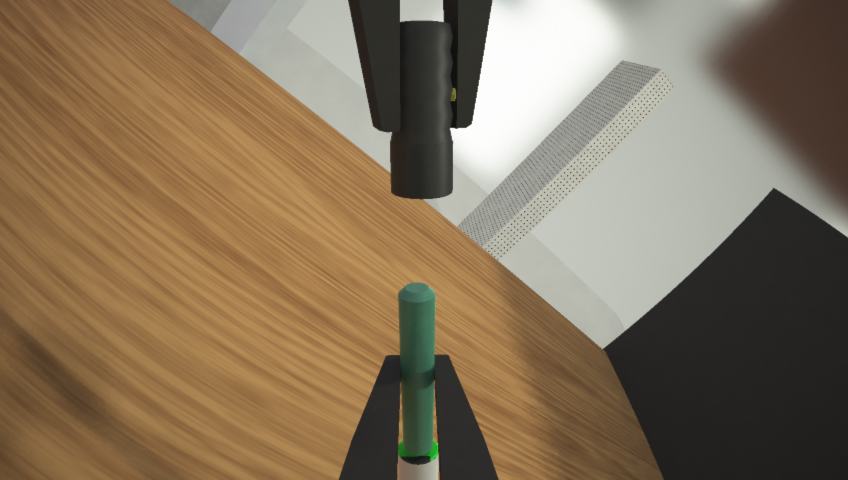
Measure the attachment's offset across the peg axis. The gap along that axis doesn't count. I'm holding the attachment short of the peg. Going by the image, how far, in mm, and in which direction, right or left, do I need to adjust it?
1 mm, left
